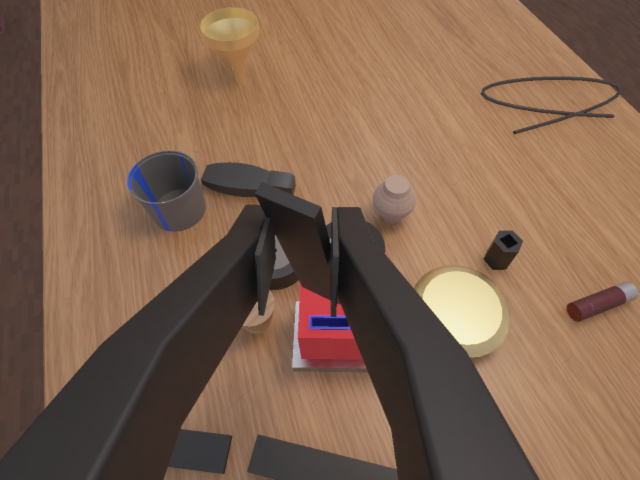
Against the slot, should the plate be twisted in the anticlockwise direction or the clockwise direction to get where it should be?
anticlockwise
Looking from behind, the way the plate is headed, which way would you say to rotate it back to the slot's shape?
Counterclockwise.
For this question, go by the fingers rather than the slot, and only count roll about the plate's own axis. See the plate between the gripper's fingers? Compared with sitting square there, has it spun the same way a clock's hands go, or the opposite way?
It has spun the same way as a clock's hands, by 27°.
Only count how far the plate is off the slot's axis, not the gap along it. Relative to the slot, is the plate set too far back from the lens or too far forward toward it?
Too far forward toward the lens, 1.8 mm.
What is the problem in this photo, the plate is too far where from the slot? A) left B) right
A
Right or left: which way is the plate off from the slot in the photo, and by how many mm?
Left, 4.0 mm
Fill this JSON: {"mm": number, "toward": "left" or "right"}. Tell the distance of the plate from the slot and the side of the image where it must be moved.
{"mm": 4.0, "toward": "right"}
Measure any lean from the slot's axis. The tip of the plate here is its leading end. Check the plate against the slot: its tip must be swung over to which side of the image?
Left
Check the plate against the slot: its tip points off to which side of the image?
Right
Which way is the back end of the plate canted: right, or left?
It's canted left.
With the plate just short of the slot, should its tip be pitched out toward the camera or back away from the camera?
Out toward the camera
